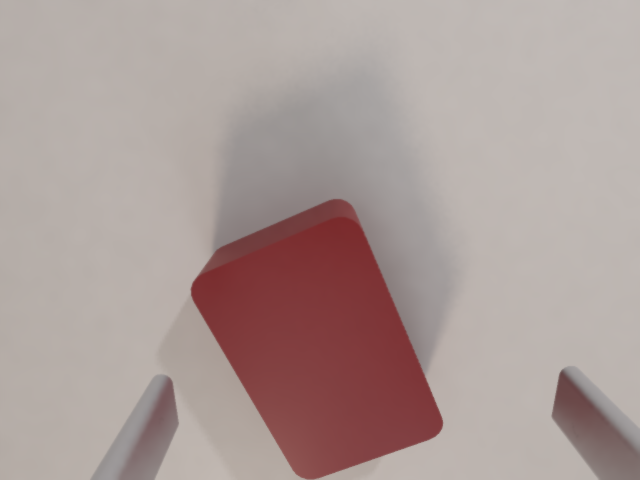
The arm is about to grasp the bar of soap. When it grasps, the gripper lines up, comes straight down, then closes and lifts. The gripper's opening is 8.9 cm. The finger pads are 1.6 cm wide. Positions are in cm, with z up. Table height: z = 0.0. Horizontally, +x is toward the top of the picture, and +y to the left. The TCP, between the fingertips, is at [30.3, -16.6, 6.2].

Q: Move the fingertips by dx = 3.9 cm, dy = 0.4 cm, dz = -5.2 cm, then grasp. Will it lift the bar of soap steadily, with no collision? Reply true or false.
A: false

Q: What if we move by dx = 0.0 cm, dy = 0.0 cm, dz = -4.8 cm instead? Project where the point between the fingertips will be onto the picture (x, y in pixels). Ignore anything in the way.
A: [349, 305]

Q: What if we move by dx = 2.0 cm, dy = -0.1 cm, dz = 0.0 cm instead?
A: [374, 321]
